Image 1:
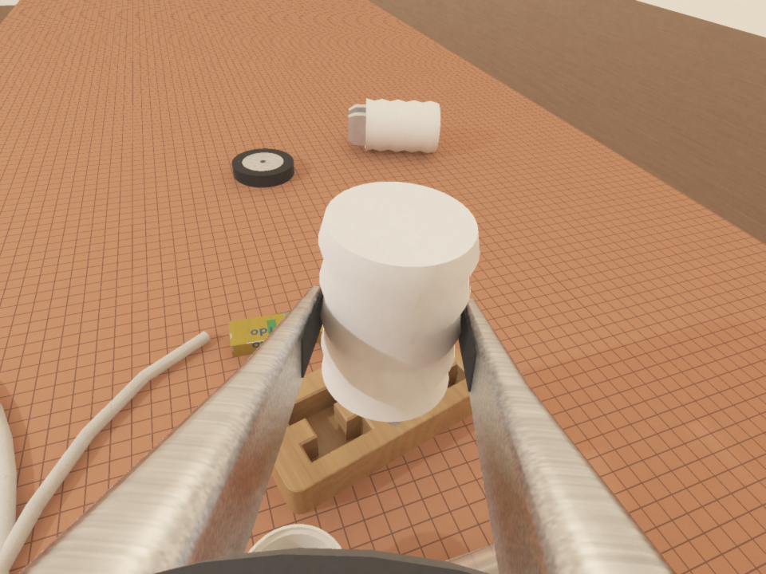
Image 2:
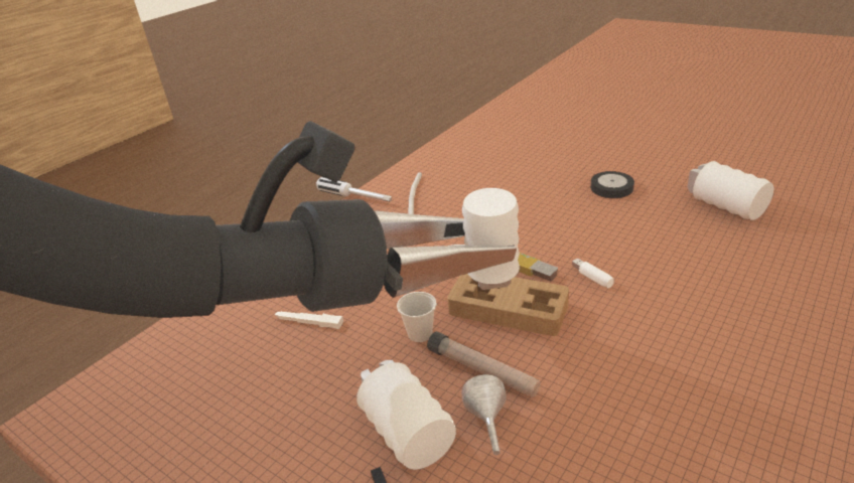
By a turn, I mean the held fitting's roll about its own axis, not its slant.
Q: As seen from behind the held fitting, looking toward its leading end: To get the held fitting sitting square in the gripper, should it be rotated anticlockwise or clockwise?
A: Anticlockwise
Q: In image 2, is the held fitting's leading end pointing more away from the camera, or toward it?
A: Away
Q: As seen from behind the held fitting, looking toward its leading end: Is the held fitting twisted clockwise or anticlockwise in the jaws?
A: Clockwise
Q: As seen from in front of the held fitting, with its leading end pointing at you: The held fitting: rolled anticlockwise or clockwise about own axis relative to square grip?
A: Anticlockwise
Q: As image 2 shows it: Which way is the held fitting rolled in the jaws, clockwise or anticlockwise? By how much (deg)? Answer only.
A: 26° clockwise
